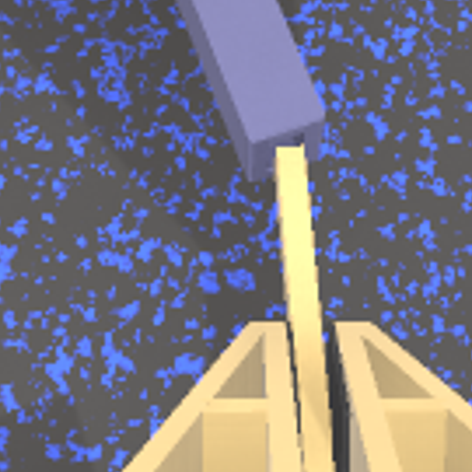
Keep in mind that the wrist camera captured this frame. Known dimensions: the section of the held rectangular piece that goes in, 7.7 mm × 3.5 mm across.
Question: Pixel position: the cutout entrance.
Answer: (286, 151)
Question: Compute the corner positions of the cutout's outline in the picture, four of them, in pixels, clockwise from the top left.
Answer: (270, 144), (304, 132), (301, 159), (269, 170)
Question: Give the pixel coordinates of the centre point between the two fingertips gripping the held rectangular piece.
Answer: (309, 367)
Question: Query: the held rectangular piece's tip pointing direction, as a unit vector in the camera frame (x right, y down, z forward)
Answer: [-0.09, -0.93, 0.36]
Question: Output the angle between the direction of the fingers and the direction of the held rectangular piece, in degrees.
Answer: 53.9°
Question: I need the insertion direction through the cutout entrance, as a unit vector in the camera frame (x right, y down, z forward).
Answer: [-0.36, -0.86, 0.36]
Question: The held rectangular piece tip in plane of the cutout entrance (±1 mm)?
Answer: Yes
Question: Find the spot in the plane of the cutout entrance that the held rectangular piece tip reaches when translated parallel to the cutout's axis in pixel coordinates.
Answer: (286, 152)
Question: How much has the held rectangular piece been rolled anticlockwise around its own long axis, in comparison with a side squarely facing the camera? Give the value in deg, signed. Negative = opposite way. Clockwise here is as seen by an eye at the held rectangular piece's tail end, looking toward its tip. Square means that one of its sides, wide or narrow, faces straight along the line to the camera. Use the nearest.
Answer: -4.3
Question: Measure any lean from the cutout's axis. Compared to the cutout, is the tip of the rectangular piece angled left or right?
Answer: Right.
